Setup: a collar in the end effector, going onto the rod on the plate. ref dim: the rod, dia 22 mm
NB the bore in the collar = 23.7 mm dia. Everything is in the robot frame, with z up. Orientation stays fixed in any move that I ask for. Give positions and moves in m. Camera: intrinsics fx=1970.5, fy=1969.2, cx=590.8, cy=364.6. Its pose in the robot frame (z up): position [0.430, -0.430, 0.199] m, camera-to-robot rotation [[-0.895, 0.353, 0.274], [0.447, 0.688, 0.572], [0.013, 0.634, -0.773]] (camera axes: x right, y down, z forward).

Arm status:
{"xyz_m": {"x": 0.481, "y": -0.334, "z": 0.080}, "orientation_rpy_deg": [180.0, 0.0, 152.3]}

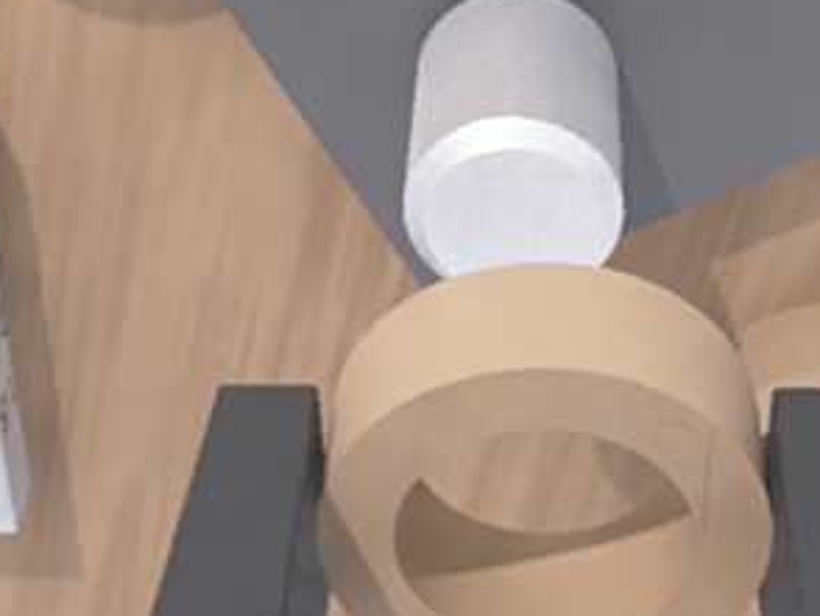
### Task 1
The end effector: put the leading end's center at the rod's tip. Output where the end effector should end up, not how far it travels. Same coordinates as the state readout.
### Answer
{"x": 0.486, "y": -0.331, "z": 0.043}
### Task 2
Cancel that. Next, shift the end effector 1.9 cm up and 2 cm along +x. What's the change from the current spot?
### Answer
{"x": 0.020, "y": 0.000, "z": 0.019}
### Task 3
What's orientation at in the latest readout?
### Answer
[180.0, 0.0, 152.3]
